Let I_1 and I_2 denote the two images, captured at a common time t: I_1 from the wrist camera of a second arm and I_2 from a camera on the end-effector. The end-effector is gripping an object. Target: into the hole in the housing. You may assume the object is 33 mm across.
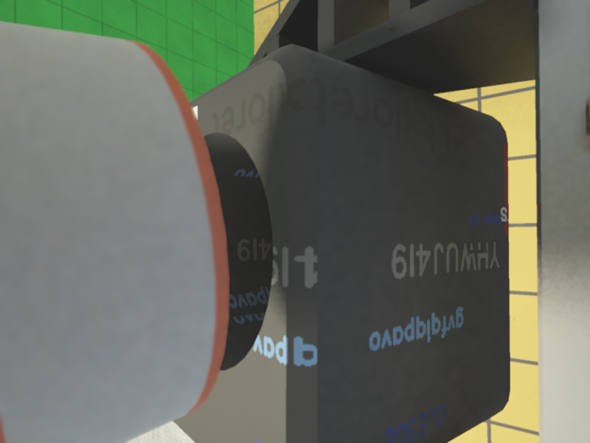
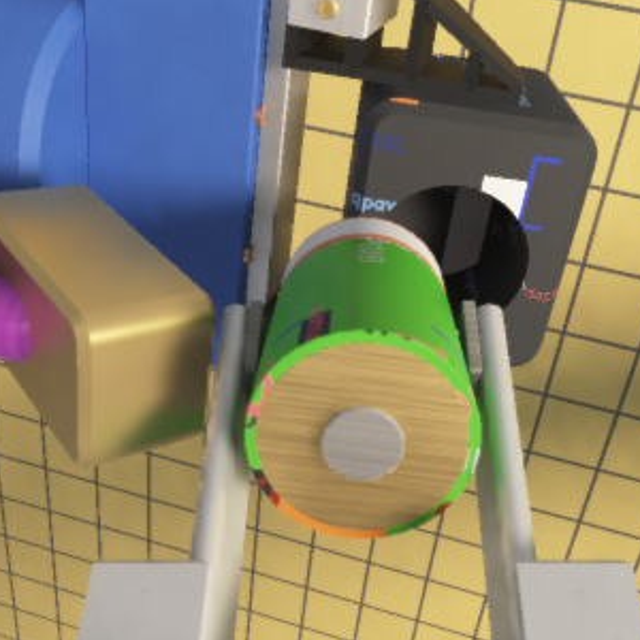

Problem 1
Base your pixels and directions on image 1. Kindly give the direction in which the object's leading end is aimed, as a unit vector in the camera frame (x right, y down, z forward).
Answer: [0.77, -0.13, 0.63]

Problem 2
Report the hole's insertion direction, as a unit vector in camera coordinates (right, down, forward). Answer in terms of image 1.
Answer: [0.79, 0.02, 0.62]

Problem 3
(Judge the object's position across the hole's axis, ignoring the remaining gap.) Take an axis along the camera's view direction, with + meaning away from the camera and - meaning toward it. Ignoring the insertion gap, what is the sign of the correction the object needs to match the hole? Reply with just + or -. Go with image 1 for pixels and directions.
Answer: +

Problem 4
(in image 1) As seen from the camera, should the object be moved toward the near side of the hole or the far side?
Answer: far

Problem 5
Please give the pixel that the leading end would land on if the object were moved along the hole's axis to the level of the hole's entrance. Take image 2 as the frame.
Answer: [363, 262]

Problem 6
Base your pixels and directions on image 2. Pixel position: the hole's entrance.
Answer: [447, 262]

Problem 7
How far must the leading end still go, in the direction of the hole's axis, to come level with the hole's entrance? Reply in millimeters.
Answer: 15.6 mm

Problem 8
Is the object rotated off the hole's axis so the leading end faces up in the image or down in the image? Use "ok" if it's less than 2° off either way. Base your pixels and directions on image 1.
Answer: up

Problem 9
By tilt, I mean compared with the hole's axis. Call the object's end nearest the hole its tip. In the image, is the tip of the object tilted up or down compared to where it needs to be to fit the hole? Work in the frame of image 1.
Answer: up

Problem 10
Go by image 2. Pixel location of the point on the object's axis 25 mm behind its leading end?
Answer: [362, 342]

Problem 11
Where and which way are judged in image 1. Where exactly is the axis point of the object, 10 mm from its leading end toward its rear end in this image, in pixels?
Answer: [12, 250]

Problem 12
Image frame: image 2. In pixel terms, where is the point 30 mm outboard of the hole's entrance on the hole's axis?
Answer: [460, 331]

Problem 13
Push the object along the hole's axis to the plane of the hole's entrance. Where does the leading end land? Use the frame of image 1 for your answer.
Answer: [276, 232]

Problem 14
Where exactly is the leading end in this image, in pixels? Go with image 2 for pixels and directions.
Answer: [362, 295]

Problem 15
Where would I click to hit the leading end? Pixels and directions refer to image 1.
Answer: [140, 232]

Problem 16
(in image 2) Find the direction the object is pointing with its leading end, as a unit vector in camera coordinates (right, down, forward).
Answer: [0.00, -0.40, 0.92]

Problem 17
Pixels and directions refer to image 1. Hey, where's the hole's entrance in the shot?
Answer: [206, 249]
